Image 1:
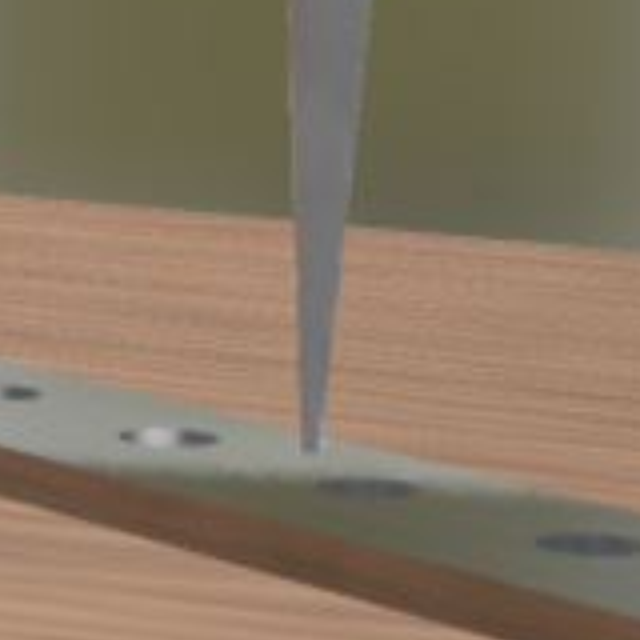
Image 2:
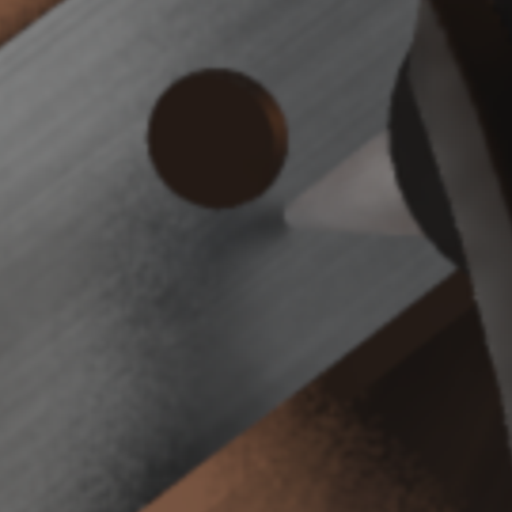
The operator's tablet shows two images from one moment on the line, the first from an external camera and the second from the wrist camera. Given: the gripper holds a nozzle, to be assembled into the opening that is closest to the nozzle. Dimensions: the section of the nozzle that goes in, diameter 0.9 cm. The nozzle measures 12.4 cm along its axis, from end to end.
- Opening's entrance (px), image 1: (367, 487)
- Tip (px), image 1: (309, 451)
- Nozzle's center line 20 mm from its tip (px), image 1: (320, 214)
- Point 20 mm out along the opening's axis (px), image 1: (378, 255)
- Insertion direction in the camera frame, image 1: [-0.05, 0.99, 0.10]
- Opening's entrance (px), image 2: (217, 138)
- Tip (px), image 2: (298, 215)
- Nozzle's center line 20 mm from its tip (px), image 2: (368, 193)
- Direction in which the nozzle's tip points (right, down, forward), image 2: [0.01, 0.14, 0.99]
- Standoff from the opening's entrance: 3.8 mm
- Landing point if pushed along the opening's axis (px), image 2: (286, 218)
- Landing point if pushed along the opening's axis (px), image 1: (307, 495)
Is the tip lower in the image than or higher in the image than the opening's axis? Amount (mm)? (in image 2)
5.3 mm lower
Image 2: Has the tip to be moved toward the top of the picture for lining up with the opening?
Yes
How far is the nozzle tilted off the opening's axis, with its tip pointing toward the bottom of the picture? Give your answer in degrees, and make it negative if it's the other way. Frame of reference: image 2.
0
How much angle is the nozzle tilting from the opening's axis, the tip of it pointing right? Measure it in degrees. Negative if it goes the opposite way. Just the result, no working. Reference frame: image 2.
1
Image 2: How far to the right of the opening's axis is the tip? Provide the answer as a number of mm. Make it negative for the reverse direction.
4.4
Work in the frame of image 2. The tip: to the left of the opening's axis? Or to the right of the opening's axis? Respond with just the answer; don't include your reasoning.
Right
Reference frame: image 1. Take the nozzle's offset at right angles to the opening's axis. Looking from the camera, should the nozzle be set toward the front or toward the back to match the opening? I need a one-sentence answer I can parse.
It should be set toward the back.
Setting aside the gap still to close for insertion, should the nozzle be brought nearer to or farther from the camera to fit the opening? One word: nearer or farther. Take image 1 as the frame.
farther
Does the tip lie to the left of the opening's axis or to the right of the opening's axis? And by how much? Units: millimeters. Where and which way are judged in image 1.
5.1 mm left
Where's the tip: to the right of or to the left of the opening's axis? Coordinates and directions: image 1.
Left
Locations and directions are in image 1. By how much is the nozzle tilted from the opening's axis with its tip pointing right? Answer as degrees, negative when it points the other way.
0
